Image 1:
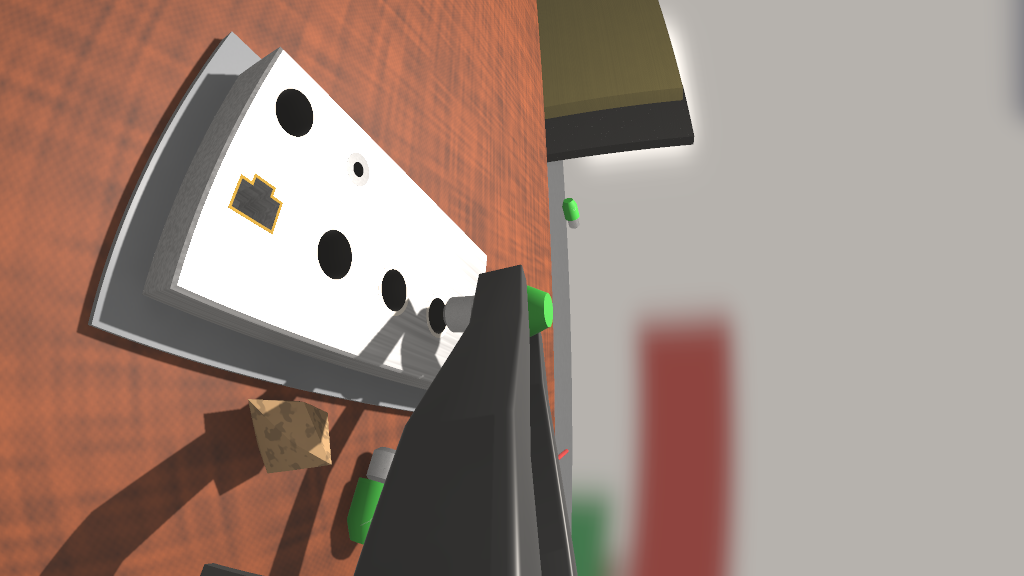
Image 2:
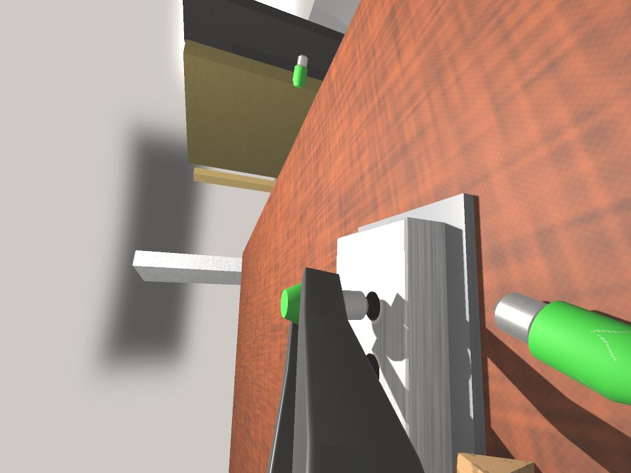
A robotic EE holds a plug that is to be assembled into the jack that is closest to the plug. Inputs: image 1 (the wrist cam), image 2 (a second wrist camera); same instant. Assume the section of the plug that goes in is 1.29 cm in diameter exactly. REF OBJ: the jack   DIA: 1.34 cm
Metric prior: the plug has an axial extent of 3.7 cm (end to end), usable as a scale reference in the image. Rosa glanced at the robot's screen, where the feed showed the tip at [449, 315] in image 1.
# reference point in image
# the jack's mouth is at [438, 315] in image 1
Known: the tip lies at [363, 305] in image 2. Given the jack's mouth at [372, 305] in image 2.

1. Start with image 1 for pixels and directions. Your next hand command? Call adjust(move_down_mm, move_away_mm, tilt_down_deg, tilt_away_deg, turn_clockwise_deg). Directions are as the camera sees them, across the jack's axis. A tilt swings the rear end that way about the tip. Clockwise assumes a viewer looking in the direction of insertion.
adjust(0.1, -0.1, 0, 0, 0)
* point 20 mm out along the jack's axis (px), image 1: [487, 313]
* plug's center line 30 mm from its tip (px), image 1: [527, 311]
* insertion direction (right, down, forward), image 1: [-0.93, 0.07, 0.35]
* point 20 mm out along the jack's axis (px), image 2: [332, 305]
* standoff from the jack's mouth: 0.0047 m
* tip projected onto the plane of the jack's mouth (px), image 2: [372, 305]
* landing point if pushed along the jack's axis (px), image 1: [438, 315]
